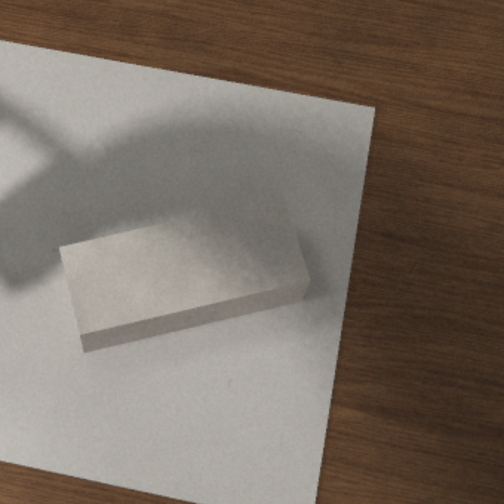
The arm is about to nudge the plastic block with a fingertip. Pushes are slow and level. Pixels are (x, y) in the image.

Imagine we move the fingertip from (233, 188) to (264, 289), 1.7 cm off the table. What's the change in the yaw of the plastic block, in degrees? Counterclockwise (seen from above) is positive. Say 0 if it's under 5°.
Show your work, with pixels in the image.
In the image, it goes mostly down.
The center of mass is at (182, 274).
The push's line passes right of the center of mass.
Pushing down, right of the center of mass, turns it clockwise.
Answer: -42
